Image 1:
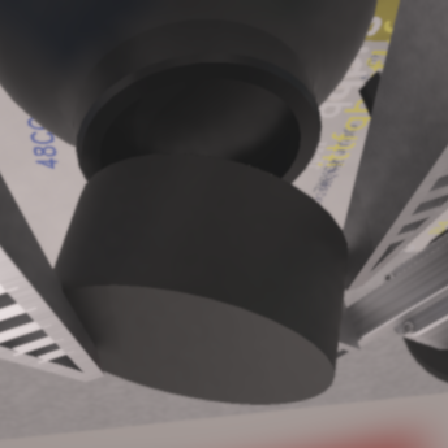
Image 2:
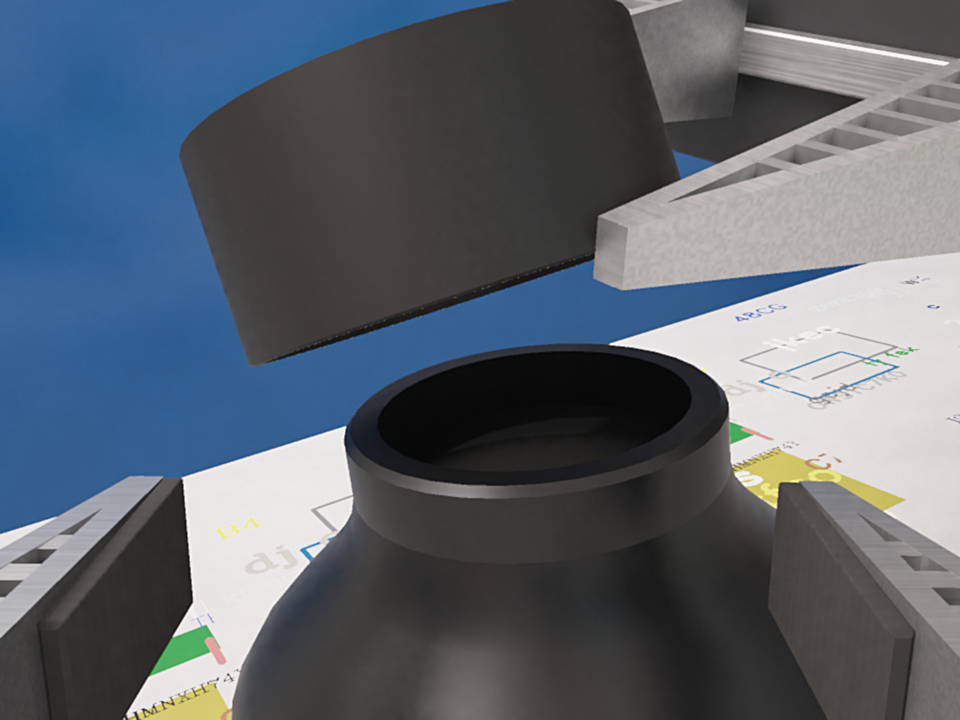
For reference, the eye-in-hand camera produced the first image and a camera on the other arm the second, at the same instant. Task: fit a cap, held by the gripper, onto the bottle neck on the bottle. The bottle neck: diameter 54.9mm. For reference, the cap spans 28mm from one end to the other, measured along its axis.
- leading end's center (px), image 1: (211, 244)
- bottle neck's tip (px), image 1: (202, 157)
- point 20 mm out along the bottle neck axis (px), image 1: (214, 232)
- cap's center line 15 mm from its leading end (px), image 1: (197, 303)
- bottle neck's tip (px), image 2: (532, 402)
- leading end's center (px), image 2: (471, 296)
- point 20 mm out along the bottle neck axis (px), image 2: (518, 267)
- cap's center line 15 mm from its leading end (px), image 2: (437, 189)
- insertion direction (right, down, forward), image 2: [0.11, 0.94, 0.32]
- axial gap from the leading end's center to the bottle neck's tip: 17.9 mm
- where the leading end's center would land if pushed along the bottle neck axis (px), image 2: (486, 420)
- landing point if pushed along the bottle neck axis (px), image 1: (201, 180)

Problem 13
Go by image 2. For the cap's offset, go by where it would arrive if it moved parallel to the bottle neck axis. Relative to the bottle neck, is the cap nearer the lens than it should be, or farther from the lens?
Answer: Nearer

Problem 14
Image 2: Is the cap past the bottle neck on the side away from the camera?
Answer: No

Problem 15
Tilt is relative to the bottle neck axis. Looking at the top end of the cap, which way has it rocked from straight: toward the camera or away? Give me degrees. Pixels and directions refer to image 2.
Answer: Away from the camera, 16°

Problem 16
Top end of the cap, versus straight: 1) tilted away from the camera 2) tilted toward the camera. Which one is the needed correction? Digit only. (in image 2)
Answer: 2

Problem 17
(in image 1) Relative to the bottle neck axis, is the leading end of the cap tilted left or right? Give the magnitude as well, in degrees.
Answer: 19° right

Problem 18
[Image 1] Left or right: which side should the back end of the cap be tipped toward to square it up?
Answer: Right

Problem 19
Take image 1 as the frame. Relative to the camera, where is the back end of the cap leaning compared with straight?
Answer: Toward the camera
